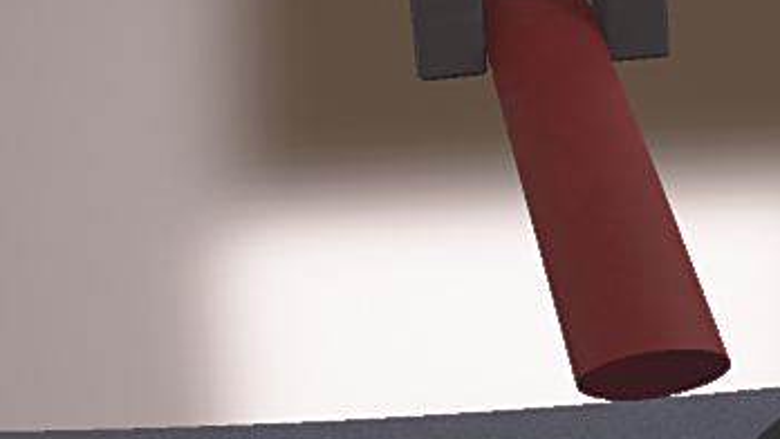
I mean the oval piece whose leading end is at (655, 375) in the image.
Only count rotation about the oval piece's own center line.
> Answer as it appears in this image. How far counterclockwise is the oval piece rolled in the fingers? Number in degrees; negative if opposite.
-6
